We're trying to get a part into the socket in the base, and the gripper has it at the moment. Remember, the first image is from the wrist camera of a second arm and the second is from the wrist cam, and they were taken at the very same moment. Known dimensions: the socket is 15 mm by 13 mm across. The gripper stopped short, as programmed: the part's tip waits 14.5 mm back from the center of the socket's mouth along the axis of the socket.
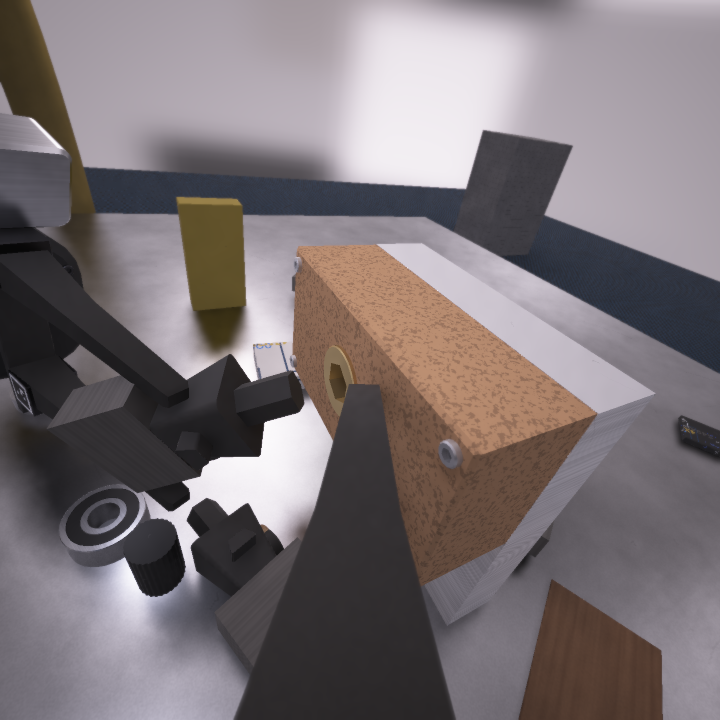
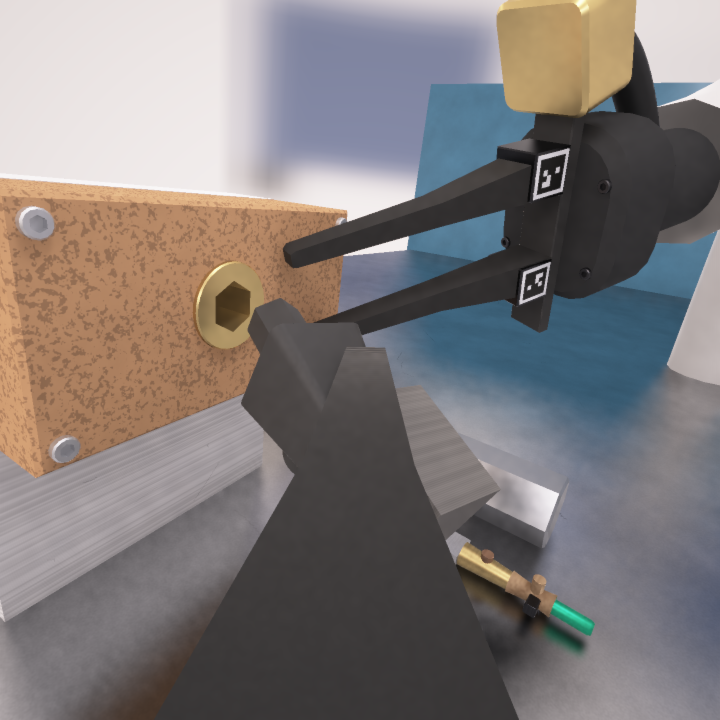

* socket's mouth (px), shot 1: (337, 382)
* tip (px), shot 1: (296, 390)
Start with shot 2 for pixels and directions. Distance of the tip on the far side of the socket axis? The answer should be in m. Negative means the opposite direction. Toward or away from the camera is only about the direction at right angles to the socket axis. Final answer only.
0.0000
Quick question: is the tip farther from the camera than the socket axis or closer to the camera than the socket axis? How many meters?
0.0000 m
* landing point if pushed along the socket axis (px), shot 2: (233, 306)
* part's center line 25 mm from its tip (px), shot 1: (225, 410)
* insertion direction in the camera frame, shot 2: [-0.84, -0.27, 0.46]
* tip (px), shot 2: (271, 318)
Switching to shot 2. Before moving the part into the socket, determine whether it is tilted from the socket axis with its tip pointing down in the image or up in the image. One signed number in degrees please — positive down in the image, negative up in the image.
-31
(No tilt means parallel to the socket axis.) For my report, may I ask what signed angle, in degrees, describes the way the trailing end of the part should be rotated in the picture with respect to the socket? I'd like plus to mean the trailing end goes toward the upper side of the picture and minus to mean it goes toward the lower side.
+31°
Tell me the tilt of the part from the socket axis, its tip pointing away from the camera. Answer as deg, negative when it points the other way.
+11
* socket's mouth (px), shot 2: (233, 306)
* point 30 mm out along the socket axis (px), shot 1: (247, 400)
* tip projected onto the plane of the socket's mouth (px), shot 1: (337, 382)
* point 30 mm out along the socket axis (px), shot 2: (317, 332)
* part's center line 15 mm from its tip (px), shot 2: (294, 356)
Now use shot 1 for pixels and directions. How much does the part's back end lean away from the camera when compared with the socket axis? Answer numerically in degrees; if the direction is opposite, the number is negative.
+32
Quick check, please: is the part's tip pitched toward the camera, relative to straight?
Yes
